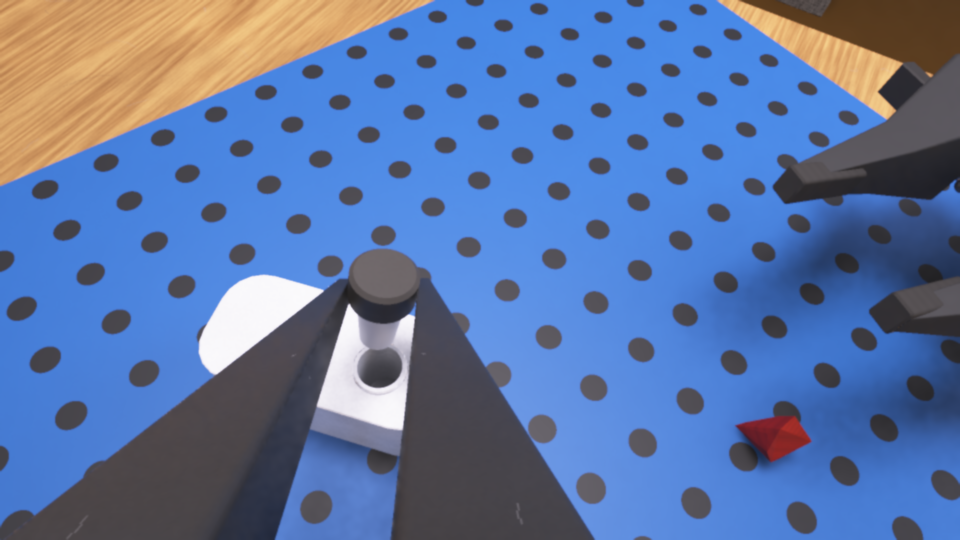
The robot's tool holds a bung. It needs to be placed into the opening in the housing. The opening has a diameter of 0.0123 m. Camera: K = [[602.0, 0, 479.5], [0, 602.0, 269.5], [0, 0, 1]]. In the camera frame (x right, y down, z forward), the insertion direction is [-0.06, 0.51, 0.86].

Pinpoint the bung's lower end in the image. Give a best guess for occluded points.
(376, 334)
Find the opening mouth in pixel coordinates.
(379, 366)
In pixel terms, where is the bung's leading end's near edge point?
(380, 349)
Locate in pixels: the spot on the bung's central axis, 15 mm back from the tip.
(381, 300)
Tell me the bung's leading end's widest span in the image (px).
36
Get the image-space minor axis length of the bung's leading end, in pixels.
30
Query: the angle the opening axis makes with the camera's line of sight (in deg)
22
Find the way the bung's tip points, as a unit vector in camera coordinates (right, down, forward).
[-0.20, 0.62, 0.75]
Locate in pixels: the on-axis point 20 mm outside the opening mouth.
(372, 336)
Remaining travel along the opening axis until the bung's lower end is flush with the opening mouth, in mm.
11.1 mm
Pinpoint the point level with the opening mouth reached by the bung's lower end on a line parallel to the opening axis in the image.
(380, 351)
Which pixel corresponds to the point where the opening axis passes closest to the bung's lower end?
(376, 350)
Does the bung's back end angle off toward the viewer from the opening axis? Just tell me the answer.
no
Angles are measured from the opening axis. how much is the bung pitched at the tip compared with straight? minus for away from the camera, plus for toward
+6°
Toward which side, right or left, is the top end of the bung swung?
right
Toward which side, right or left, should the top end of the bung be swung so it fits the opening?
left
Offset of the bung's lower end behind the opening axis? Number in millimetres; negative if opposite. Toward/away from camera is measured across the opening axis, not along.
+4.4
